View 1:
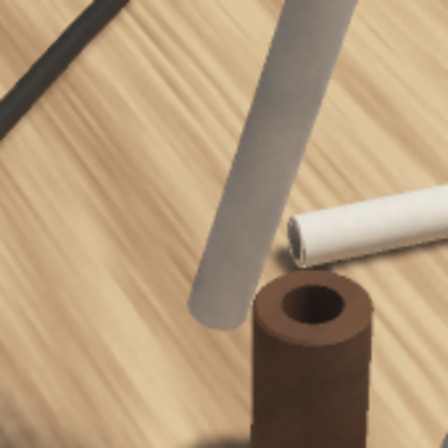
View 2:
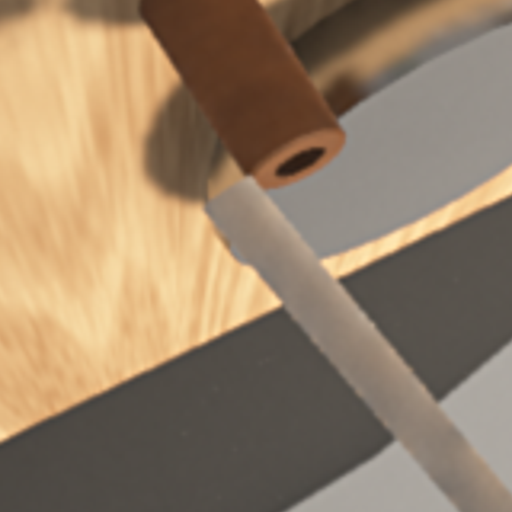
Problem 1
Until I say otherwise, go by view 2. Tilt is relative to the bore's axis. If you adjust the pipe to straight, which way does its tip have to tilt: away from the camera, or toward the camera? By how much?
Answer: Away from the camera, 14 degrees

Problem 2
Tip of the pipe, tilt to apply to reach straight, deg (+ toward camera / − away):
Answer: -14°

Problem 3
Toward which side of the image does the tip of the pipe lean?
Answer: Left

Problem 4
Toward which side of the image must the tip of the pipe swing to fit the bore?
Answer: Right

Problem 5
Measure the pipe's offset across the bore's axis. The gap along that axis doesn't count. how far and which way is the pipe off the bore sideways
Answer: 8.4 mm left

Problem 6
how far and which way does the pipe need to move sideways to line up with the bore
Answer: 8.4 mm right

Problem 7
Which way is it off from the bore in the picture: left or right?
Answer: Left

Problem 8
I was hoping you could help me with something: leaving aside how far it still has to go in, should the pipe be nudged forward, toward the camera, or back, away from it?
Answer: back

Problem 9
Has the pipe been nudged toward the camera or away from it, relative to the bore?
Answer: Toward it
